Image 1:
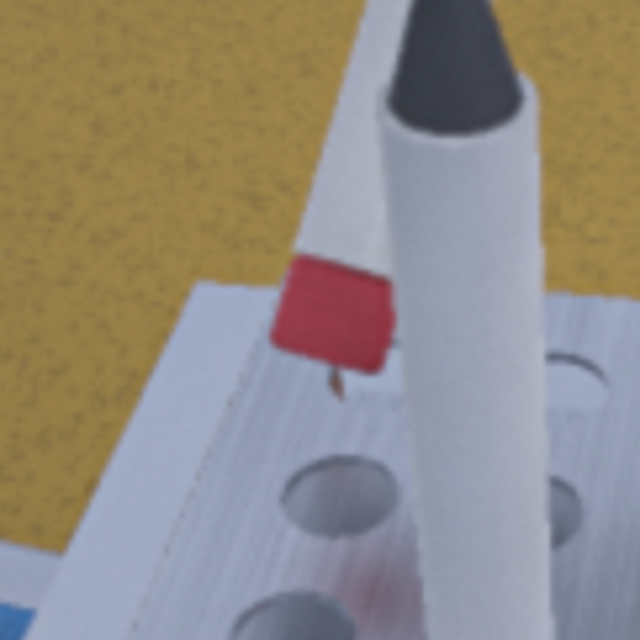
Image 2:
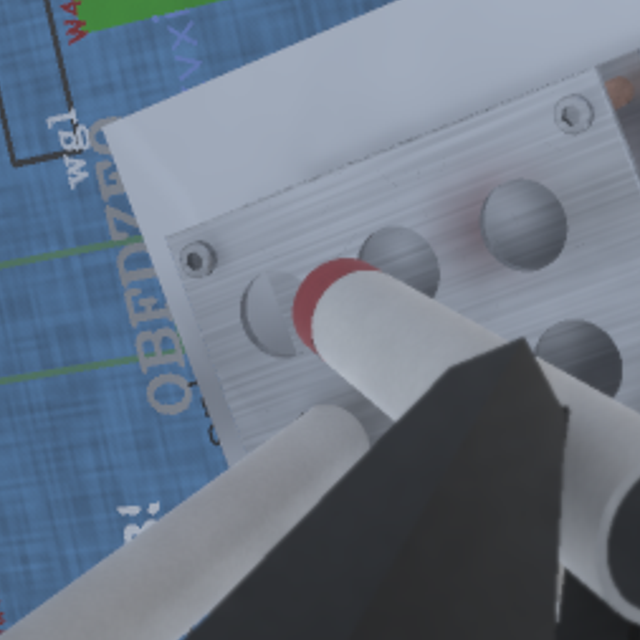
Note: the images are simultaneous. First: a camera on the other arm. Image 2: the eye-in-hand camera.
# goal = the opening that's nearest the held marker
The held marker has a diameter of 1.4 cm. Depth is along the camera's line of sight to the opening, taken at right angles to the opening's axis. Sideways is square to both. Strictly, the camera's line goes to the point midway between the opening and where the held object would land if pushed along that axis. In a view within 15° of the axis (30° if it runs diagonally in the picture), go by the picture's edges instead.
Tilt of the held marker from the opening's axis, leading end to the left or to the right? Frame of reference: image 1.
left
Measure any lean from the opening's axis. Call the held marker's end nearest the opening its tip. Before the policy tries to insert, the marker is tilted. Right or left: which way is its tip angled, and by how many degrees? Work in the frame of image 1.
Left, 24 degrees
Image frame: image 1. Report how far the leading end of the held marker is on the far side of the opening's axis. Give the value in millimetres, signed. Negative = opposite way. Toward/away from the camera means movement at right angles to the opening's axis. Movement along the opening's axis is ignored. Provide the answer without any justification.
1.7
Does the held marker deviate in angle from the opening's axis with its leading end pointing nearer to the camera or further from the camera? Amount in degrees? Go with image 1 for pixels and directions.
nearer, 40°
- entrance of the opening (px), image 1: [340, 495]
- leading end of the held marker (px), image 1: [323, 362]
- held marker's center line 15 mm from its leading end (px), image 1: [359, 240]
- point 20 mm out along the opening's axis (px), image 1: [324, 376]
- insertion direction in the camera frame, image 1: [-0.04, 0.75, 0.66]
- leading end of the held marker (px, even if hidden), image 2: [339, 305]
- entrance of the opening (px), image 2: [397, 271]
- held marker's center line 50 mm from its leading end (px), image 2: [461, 390]
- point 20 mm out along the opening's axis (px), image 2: [333, 310]
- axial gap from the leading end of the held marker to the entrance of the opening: 20.7 mm
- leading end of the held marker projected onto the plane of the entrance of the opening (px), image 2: [405, 265]
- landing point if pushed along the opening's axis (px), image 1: [340, 485]
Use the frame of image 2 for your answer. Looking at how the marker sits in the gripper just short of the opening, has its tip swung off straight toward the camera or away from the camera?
Its tip has swung 42° away from the camera.
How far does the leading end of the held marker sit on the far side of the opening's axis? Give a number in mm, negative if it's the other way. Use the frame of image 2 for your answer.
-1.7
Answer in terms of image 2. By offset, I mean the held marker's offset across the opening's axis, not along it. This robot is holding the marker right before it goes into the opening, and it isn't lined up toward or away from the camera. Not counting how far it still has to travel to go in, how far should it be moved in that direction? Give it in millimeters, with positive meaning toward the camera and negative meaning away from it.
-1.7 mm
